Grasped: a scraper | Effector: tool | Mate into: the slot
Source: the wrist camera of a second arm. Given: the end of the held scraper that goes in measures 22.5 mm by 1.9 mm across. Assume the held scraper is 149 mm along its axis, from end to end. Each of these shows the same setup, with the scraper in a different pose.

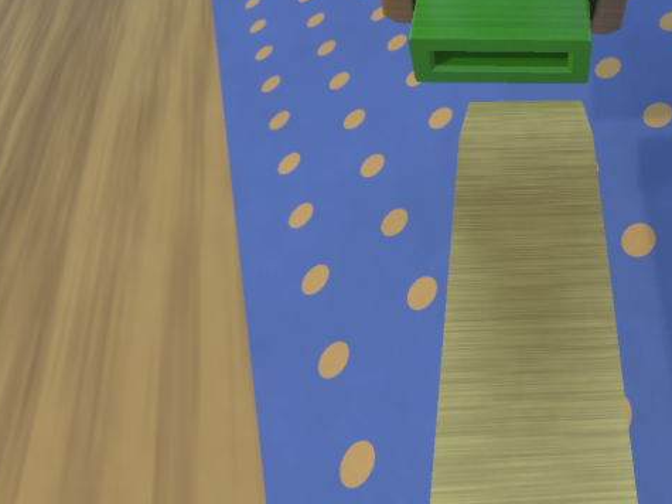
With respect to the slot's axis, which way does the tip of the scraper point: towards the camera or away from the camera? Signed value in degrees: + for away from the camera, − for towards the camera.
4

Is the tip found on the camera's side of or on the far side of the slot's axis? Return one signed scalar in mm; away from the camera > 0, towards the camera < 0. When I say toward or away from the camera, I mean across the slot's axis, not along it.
1.9

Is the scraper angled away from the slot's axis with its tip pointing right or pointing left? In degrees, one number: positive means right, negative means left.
-2
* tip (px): (525, 102)

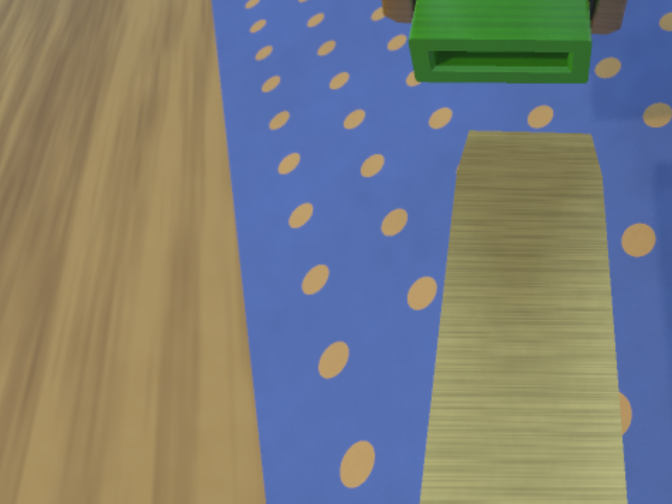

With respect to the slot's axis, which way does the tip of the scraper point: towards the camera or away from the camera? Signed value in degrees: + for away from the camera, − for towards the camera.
0

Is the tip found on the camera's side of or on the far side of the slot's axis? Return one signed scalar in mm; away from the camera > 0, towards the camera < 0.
-1.9

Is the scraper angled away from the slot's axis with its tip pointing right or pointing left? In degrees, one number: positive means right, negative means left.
0
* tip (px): (530, 133)

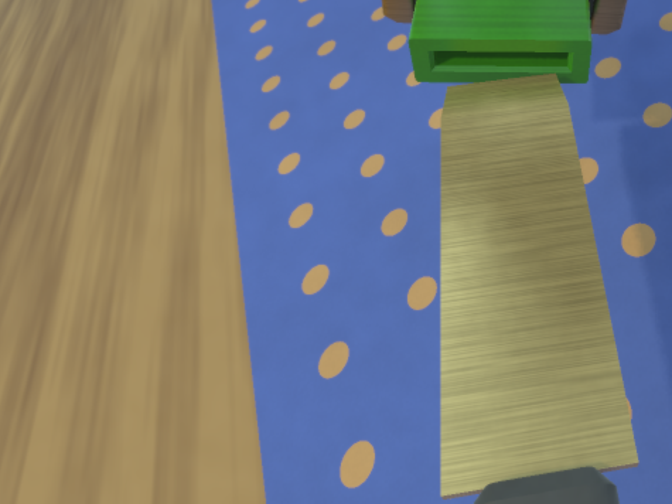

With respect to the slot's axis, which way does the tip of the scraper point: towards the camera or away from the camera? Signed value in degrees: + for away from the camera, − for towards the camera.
3

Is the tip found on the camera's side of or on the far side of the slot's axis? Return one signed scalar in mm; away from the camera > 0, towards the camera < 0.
2.5

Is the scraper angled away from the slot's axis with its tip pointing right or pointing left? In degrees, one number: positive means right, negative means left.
-7
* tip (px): (501, 81)

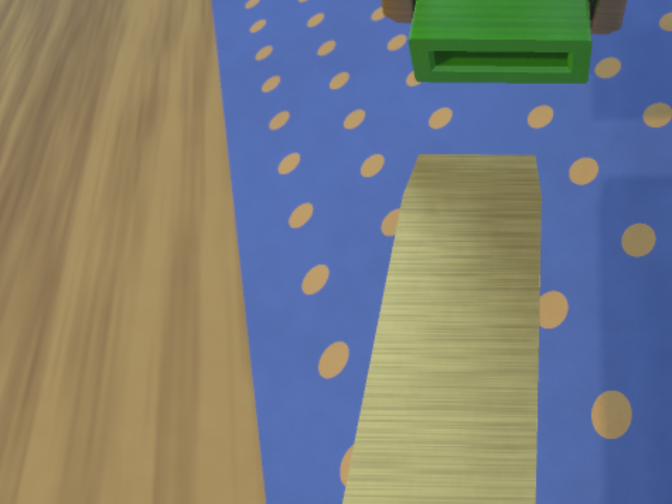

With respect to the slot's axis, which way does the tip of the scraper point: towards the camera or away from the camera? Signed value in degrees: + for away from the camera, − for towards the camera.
1

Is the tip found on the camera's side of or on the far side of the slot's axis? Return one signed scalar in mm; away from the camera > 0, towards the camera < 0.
5.8

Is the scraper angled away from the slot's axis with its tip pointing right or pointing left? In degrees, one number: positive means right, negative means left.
1
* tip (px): (477, 156)

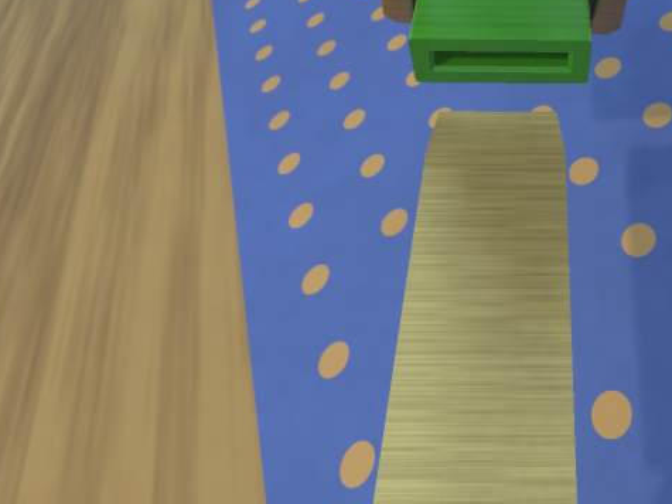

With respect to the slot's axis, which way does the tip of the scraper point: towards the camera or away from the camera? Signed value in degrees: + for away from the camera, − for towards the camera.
0

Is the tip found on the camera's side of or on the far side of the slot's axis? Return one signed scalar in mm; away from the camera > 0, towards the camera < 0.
0.0

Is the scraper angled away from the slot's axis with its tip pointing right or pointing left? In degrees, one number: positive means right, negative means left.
0
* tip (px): (498, 113)

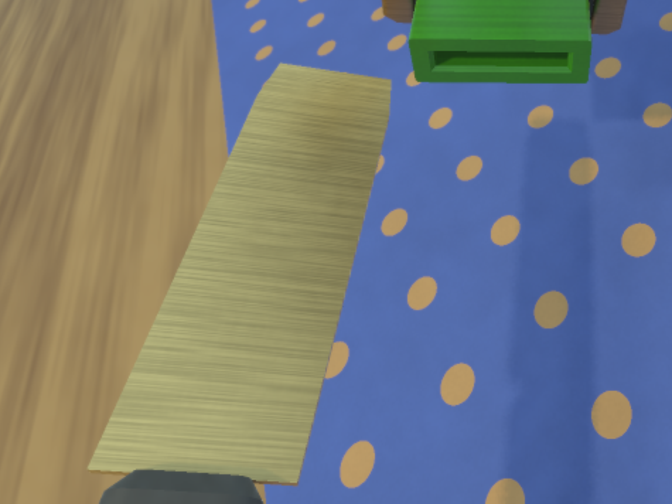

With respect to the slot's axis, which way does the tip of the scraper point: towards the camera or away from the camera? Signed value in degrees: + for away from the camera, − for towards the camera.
1

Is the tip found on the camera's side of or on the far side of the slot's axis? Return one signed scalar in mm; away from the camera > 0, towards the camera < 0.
8.6

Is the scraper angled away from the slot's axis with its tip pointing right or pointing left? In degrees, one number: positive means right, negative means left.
2
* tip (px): (336, 73)

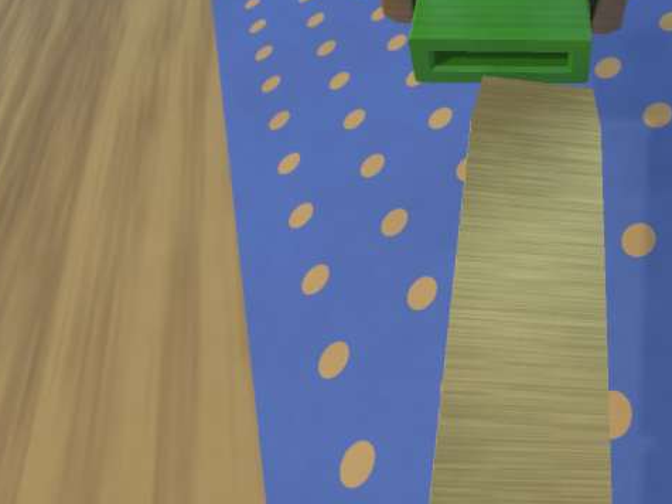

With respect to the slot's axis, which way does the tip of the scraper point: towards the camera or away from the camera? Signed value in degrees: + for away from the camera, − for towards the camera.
-9

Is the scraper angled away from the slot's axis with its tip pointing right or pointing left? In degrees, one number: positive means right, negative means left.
2
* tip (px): (537, 83)

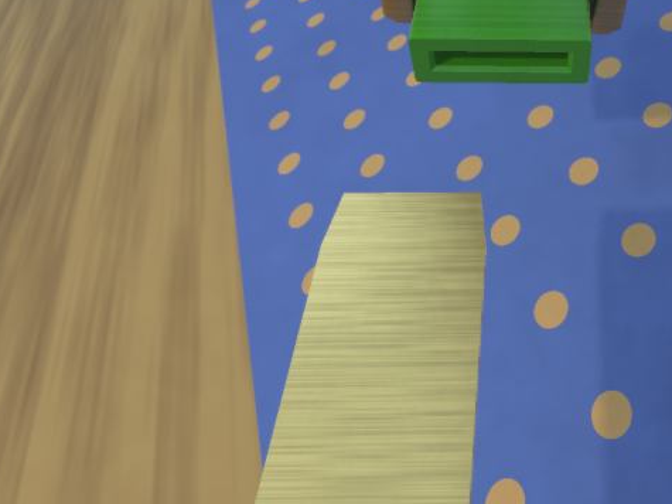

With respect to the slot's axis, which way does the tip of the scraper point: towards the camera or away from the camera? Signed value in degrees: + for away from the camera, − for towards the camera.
0

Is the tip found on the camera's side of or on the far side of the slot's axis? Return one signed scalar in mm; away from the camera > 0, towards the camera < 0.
-2.7

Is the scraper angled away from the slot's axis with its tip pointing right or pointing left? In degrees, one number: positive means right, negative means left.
0
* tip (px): (412, 194)
